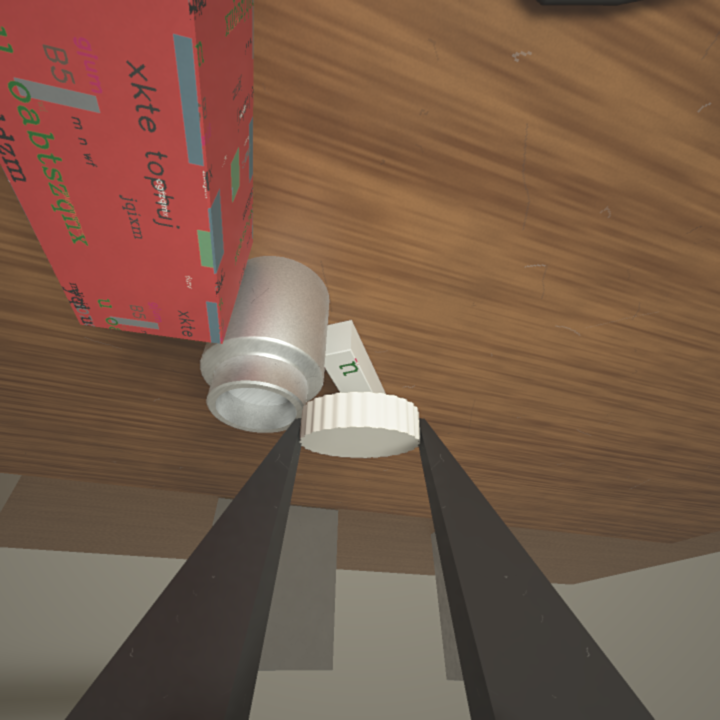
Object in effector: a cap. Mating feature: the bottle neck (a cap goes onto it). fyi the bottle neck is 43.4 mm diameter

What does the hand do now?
Swing the cap's back end 12° nearer to the camera, pivoting on its leading end. Shift the cap 44.8 mm to the left and 13.2 mm further from the camera. Then push it straight on.
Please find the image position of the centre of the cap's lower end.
[360, 413]
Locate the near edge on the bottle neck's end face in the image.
[254, 384]
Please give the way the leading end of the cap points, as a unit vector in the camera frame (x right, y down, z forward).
[0.01, -0.89, 0.45]
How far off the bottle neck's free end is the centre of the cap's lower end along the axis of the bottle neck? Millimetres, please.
5.2 mm
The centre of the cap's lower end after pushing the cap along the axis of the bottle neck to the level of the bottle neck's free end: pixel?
[360, 403]
